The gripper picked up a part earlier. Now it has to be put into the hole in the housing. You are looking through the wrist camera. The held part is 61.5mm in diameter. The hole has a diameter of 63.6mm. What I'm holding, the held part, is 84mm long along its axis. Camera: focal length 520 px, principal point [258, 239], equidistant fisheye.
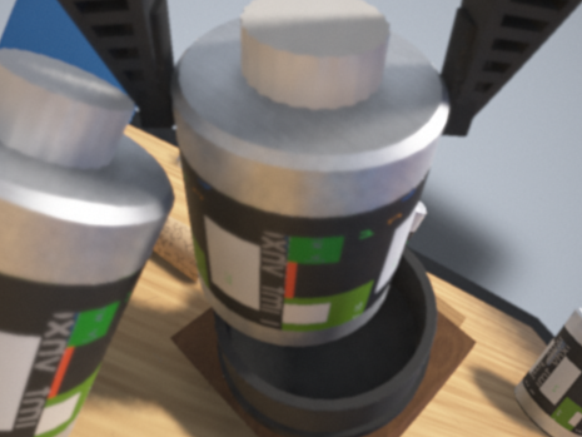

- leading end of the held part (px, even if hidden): [294, 262]
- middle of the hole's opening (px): [326, 303]
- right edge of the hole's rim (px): [426, 301]
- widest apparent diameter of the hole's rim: 202 px
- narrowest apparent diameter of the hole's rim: 174 px
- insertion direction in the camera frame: [0.08, 0.61, 0.79]
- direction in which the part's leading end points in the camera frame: [0.00, 0.62, 0.79]
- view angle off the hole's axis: 31°
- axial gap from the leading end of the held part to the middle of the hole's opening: 4.4 mm
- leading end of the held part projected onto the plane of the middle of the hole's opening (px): [294, 270]
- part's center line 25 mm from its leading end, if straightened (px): [291, 210]
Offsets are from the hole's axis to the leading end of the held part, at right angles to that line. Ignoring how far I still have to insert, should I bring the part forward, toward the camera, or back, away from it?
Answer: I should bring it forward.
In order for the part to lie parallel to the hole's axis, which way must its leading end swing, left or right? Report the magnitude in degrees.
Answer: 5° right
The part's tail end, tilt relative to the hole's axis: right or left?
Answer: right
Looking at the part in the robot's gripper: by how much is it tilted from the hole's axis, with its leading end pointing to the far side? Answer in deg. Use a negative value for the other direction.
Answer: -1
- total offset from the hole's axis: 16.1 mm
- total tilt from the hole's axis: 5°
